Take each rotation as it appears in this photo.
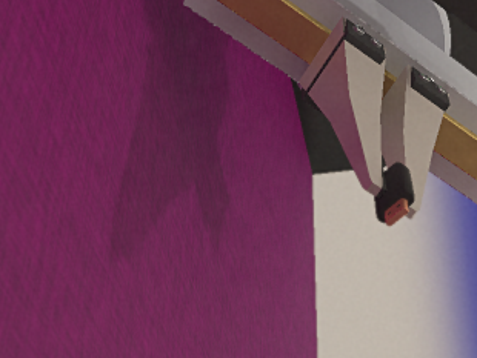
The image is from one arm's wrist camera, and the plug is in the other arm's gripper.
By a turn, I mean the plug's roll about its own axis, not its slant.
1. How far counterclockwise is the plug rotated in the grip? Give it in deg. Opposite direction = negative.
-14
